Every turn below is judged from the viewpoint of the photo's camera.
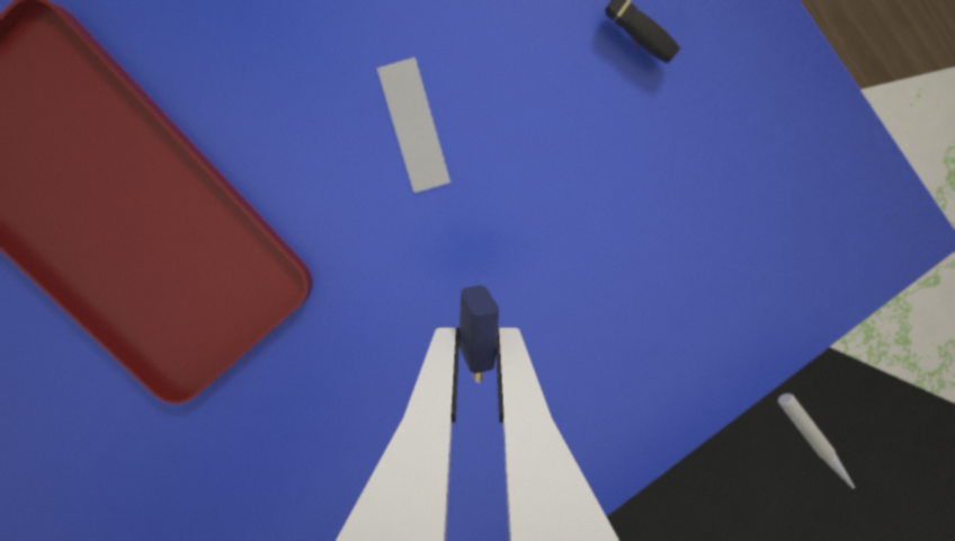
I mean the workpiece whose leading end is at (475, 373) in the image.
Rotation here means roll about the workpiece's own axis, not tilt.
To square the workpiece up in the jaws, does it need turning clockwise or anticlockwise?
clockwise
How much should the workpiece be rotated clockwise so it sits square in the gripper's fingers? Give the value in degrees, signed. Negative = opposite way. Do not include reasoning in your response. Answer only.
20
